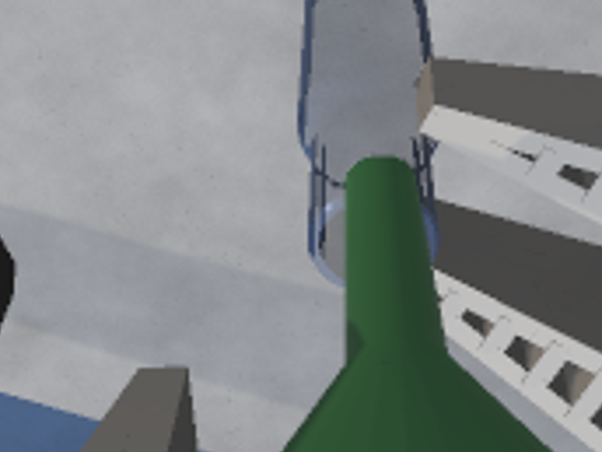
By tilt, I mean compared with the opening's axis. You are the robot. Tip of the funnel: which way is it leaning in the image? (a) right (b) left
b
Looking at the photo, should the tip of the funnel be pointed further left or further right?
It should be pointed further right.
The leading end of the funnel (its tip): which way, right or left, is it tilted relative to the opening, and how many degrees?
Left, 2°
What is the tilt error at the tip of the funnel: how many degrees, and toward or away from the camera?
9° toward the camera
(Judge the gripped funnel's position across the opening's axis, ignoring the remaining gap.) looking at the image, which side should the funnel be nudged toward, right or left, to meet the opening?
left
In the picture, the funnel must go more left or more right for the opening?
More left
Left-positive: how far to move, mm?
1.1 mm
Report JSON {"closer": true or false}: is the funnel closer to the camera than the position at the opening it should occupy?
{"closer": true}
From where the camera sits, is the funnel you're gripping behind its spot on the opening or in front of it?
In front
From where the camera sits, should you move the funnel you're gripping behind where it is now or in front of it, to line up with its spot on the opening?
Behind
